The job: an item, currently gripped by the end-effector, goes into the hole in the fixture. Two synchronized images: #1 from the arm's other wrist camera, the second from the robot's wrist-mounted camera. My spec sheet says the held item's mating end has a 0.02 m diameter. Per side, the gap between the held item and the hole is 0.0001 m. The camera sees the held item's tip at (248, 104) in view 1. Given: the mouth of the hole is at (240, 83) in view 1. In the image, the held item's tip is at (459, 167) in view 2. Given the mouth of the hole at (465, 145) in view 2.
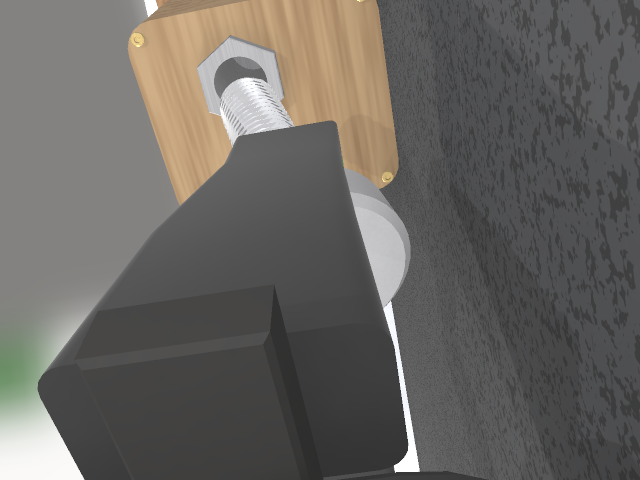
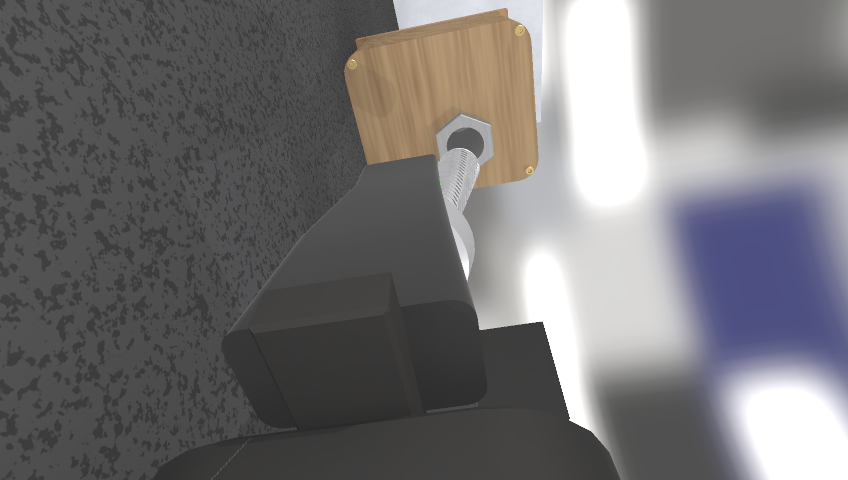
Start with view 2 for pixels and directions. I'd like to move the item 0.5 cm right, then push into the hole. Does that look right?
Not yet. Tilt the item's tail end 12 deg right and 7 deg farther from the camera, pivoting on its leading end. Then make that move, and slide it straight in.
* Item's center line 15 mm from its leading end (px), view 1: (256, 121)
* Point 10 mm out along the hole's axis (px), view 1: (238, 91)
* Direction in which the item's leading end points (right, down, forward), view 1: [-0.26, -0.54, 0.80]
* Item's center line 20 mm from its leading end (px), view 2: (452, 180)
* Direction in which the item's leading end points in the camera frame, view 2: [0.24, -0.43, 0.87]
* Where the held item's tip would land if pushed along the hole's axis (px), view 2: (456, 147)
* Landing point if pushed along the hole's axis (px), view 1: (253, 80)
